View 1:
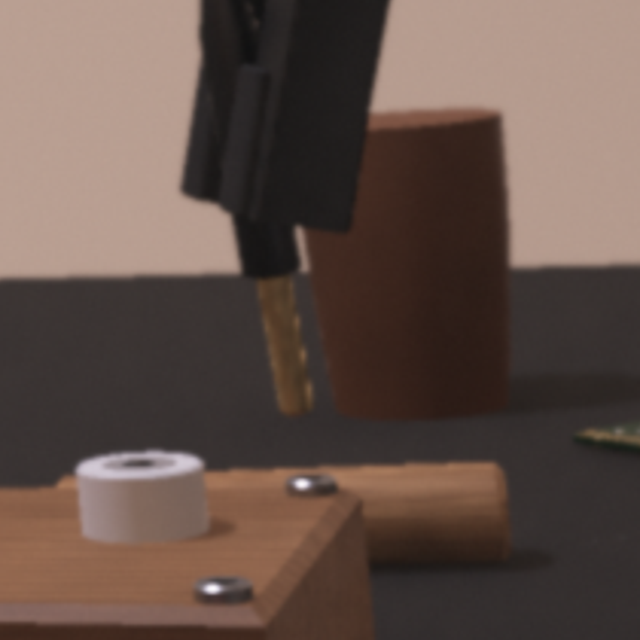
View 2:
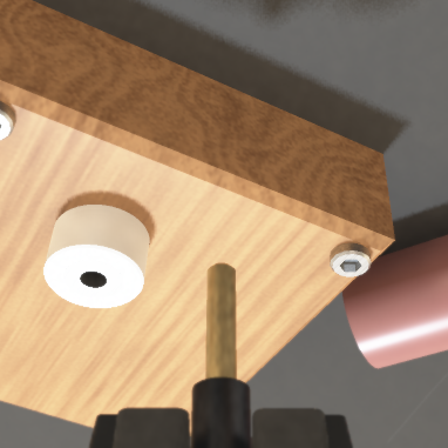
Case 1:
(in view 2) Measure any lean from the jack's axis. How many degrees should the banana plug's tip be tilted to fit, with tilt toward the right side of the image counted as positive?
3°
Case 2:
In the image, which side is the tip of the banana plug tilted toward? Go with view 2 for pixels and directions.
Left
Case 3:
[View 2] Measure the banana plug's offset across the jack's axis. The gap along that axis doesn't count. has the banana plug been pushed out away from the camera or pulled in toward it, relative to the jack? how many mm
pulled in toward the camera, 17 mm
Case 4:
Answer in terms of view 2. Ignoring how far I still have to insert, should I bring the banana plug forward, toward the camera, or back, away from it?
I should bring it back.
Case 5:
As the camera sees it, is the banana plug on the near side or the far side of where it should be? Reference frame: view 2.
the near side
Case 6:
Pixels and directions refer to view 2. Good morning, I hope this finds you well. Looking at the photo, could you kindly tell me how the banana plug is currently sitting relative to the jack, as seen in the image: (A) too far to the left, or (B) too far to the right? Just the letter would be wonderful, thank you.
B
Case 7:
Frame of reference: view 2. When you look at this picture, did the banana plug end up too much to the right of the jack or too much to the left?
right
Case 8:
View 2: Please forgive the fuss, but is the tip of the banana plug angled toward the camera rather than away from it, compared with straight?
Yes
